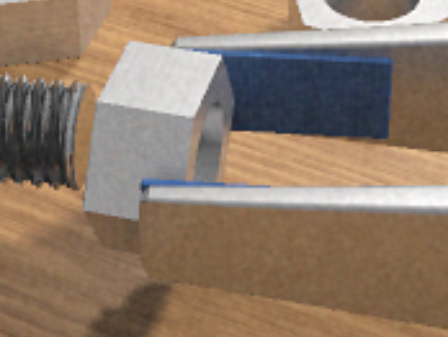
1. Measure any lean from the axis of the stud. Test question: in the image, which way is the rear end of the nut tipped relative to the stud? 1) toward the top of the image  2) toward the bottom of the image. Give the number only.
2
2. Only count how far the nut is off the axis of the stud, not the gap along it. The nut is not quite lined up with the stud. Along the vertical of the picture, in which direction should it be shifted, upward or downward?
Upward
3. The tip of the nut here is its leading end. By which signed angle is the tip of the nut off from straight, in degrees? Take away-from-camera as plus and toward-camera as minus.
+4°
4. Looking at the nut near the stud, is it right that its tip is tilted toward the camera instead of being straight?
No
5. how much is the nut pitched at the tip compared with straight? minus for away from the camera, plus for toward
-4°
